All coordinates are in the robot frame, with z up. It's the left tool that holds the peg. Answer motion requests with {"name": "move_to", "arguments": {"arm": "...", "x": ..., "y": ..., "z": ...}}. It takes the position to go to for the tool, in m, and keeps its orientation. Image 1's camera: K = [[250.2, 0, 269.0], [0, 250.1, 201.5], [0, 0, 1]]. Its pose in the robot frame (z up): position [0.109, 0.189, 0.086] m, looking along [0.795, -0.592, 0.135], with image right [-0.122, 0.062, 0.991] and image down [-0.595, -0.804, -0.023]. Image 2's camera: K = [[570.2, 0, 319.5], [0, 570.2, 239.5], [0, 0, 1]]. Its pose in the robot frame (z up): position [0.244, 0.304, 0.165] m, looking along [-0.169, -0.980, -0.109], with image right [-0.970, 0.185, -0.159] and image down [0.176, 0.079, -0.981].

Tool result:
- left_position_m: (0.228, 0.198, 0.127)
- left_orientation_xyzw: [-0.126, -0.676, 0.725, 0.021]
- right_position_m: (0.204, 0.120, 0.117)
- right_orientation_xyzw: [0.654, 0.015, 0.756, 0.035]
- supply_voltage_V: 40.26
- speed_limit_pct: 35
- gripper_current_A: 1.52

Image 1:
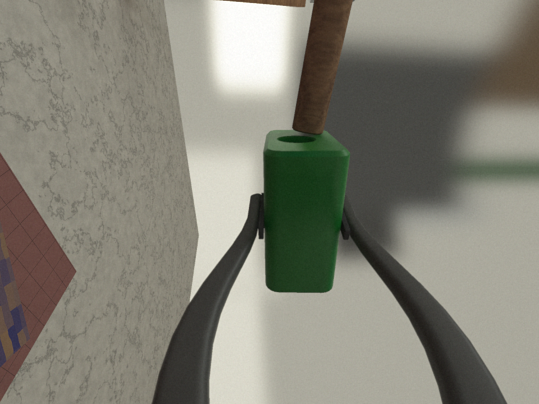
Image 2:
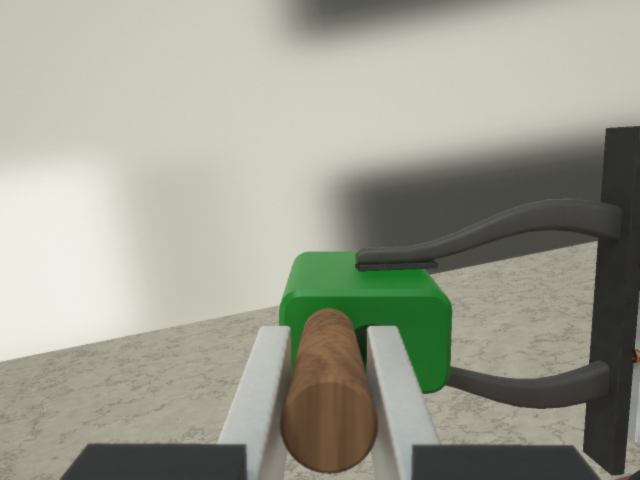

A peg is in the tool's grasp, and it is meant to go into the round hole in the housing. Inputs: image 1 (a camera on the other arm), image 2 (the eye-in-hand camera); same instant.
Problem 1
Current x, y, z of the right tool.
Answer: (0.204, 0.120, 0.117)

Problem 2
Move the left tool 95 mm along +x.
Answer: {"name": "move_to", "arguments": {"arm": "left", "x": 0.323, "y": 0.198, "z": 0.127}}

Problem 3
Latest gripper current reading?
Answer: 1.52 A
